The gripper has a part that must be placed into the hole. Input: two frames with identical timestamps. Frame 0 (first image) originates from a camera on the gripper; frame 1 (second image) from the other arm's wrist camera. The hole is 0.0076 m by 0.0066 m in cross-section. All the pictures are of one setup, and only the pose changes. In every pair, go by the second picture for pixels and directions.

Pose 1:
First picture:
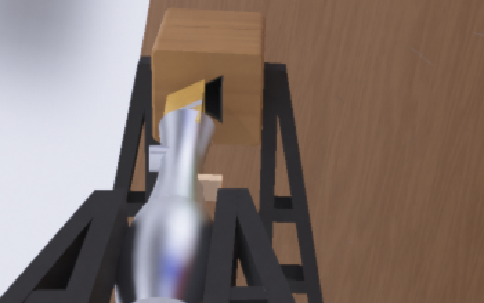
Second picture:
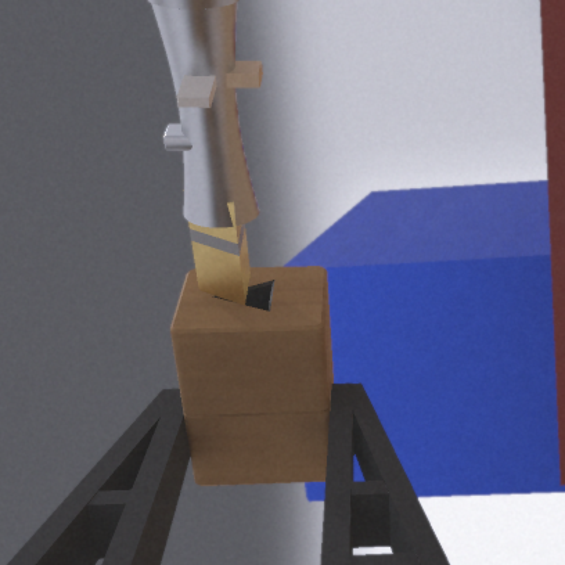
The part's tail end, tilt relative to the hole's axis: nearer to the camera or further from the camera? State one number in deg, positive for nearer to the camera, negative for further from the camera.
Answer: +7

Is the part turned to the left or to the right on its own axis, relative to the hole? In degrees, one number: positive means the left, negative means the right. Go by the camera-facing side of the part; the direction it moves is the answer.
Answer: +1

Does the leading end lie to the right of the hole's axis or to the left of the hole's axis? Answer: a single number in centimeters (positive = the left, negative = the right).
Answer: +0.2
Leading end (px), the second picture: (231, 290)
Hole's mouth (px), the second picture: (252, 295)
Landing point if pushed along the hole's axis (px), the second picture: (232, 294)

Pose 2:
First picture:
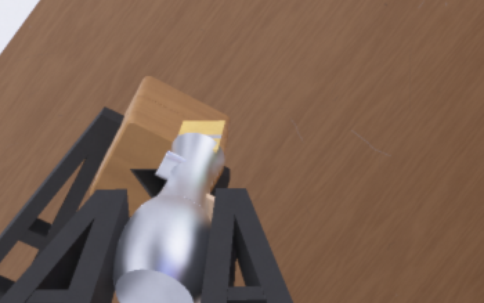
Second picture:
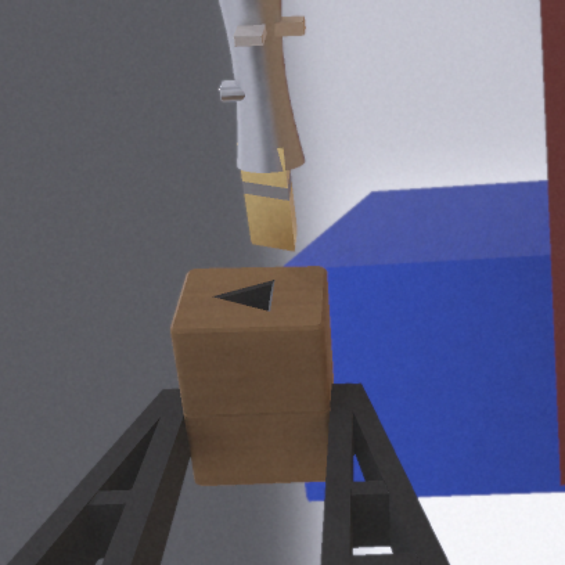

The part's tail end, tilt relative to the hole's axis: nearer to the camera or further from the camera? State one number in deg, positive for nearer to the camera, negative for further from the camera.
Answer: -1

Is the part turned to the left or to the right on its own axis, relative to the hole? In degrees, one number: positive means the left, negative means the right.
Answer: 0

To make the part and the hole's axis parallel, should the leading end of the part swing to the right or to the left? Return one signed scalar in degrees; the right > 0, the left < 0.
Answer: -2

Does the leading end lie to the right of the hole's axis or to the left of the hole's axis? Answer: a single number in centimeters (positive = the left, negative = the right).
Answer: -0.4
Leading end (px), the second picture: (281, 242)
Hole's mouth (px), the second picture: (252, 295)
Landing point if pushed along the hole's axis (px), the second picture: (282, 250)
